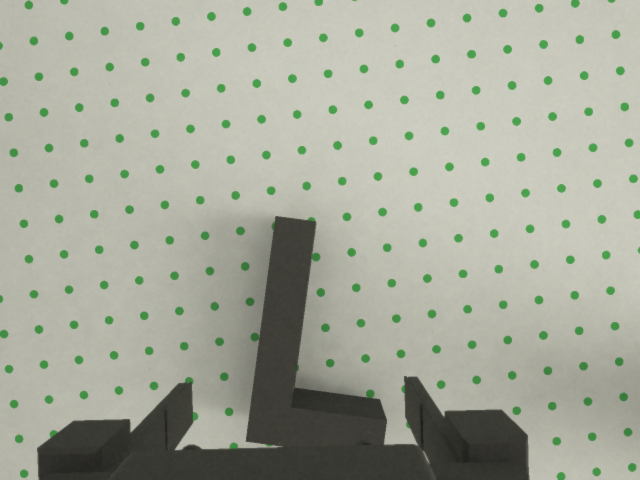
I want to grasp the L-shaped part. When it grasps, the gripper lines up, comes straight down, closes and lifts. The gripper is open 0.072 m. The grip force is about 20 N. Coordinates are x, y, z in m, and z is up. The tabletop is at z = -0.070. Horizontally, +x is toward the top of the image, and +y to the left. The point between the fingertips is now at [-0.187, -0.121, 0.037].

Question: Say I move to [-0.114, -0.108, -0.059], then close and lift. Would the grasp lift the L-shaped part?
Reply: No.

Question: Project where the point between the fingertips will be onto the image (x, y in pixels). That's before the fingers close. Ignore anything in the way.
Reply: [285, 205]

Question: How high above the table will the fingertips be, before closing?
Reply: 0.011 m
